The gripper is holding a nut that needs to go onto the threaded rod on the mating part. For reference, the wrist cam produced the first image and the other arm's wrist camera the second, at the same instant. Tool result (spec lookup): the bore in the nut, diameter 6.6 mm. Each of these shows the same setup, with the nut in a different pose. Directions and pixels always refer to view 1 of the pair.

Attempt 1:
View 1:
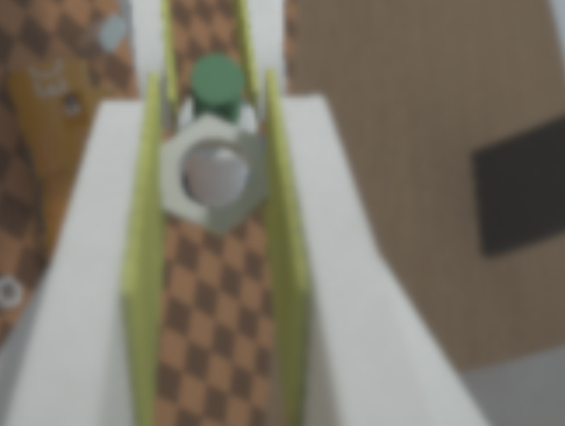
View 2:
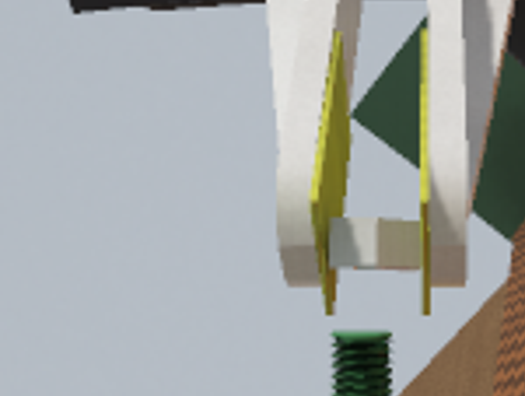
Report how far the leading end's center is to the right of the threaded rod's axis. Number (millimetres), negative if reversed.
0

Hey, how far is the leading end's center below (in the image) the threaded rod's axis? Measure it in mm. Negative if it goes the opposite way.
12

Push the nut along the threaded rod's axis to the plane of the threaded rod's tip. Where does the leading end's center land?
(215, 189)

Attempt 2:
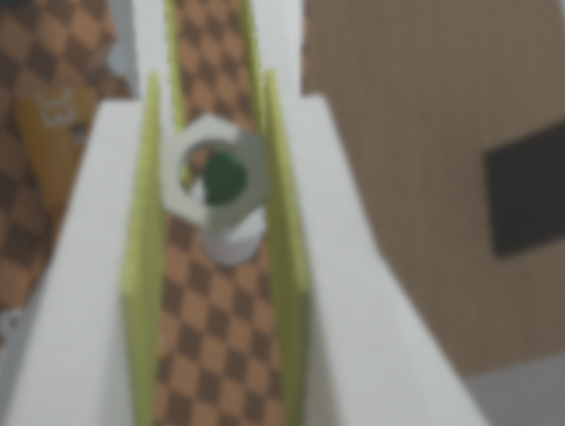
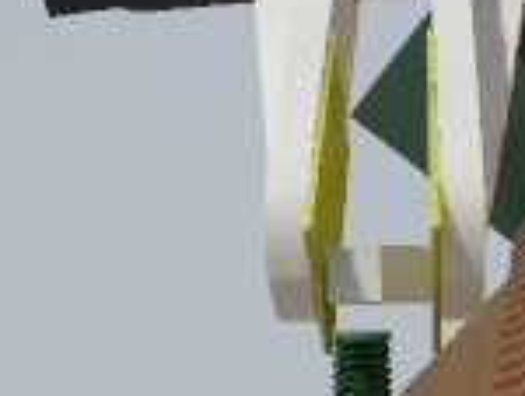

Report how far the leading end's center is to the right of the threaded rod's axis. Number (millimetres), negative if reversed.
-2

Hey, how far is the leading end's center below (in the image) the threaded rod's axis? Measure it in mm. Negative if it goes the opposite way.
1

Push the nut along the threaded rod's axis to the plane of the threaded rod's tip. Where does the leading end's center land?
(214, 184)
